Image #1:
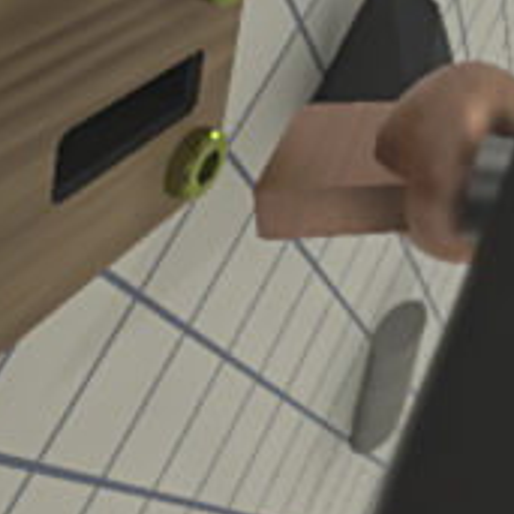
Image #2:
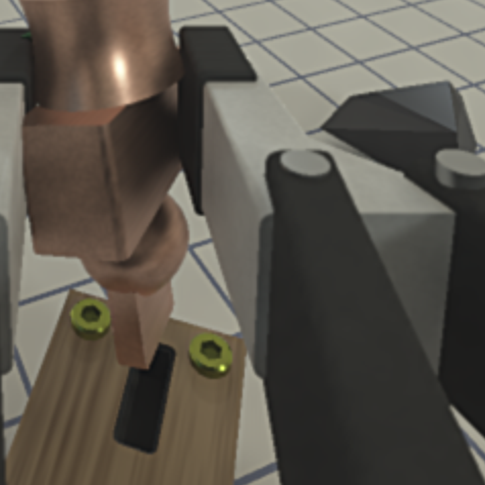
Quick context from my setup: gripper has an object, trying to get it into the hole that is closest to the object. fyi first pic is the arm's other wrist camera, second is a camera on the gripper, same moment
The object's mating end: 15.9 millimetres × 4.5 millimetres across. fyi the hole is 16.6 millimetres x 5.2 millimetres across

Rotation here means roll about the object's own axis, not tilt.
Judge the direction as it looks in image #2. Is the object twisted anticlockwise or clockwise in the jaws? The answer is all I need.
clockwise
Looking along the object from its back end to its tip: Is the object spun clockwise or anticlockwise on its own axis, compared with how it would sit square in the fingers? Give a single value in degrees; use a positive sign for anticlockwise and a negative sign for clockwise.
-22
